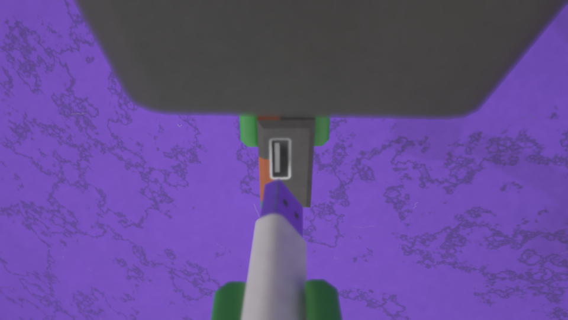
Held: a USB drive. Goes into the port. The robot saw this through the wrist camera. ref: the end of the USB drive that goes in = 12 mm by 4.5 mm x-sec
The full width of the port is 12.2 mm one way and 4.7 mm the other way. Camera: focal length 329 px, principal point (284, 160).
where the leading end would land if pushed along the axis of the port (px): (283, 170)

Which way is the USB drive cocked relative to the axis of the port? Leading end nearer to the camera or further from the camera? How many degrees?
nearer, 8 degrees

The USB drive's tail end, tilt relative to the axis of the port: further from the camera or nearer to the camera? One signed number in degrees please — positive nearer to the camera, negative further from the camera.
-8

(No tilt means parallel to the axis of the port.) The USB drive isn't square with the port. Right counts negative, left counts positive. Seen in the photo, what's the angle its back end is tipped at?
4°

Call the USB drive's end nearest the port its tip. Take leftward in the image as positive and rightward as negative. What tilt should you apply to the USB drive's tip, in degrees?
4°

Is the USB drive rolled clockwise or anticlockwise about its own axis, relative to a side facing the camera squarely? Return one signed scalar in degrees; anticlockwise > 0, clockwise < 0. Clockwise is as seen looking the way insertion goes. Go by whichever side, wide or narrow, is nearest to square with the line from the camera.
34
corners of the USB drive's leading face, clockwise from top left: (264, 184), (279, 177), (303, 206), (288, 212)

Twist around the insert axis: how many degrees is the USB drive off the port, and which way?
32°, counterclockwise
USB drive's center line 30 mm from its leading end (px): (276, 309)
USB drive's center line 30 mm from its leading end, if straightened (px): (288, 296)
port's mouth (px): (280, 159)
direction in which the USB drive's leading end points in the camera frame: [0.05, -0.63, 0.77]

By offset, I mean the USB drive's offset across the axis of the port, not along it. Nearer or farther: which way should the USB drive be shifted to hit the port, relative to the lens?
Nearer

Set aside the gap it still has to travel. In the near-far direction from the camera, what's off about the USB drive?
It's too far from the camera.

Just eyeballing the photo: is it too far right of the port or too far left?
It's too far right.

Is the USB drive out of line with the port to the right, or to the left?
right
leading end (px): (284, 195)
